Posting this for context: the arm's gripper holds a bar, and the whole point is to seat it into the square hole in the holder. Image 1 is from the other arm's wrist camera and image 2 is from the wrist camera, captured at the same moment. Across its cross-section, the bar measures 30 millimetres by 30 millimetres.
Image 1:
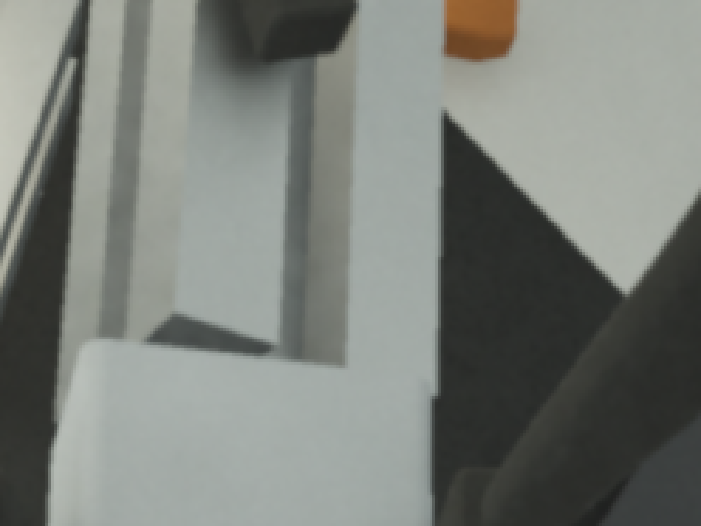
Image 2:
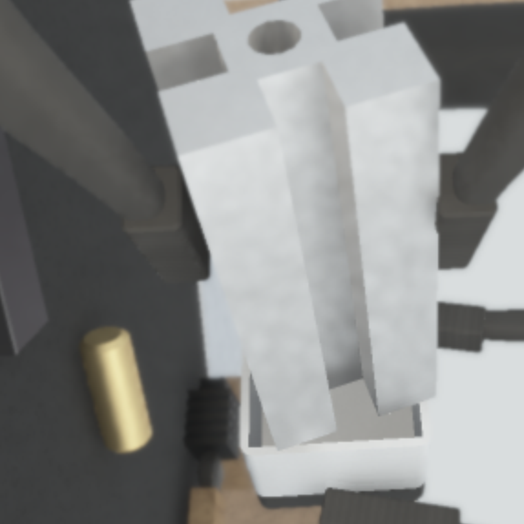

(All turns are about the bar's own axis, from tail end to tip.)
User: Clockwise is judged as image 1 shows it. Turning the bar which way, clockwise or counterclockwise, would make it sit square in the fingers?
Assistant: counterclockwise
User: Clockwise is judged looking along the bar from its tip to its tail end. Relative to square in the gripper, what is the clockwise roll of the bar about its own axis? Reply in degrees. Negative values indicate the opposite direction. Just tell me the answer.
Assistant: 16
